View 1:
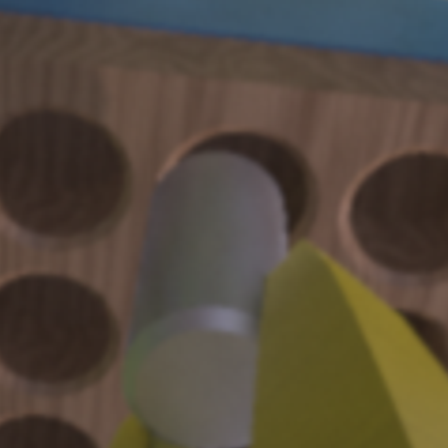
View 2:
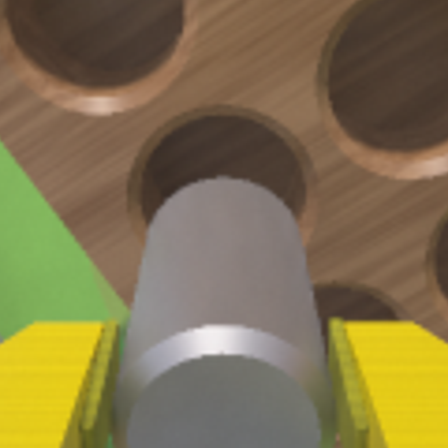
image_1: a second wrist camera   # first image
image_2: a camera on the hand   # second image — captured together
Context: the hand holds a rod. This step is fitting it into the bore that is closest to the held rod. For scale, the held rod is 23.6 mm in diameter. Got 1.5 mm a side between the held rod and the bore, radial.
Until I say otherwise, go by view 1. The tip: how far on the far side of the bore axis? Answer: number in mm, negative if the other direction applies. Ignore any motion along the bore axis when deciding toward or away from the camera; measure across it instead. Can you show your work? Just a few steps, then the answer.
View 1: tip at (216, 207), bore at (237, 200)
View 2: tip at (223, 247), bore at (222, 200)
Let g be the gap along the axis, d the offset away from view 1's camera, and s the offset to the right in view 1
s ≈ -3.8 mm
In view 1 it looks 1.3 mm out along the axis: 0.46 g + 0.89 d + 0.02 s = 1.3
In view 2 it looks 7.2 mm out along the axis: 0.33 g - 0.59 d - 0.74 s = 7.2
Solving: g = 8.3 mm, d = -2.8 mm
Answer: -2.8
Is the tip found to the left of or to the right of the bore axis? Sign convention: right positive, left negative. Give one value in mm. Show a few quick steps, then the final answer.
Tip at (216, 207), bore at (237, 200)
Gap along the axis ≈ 8.3 mm
Pushed straight in, it lands at (217, 186)
Its miss has a component of 20.4 px left
Scale that way ≈ 5.34 px/mm
Offset = 20.4 / 5.34 = 3.8 mm
Answer: -3.8
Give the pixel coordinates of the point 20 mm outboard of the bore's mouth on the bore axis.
(237, 255)
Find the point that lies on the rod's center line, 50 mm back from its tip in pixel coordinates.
(209, 384)
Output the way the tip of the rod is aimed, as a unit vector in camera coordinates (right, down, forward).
[0.00, -0.40, 0.92]
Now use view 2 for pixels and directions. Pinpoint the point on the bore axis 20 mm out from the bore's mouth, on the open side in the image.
(222, 248)
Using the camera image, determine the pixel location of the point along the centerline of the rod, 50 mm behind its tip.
(223, 431)
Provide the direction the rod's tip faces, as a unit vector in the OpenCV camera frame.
[0.00, -0.39, 0.92]
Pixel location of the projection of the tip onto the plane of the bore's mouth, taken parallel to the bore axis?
(223, 228)
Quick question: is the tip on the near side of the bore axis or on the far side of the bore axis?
Far side
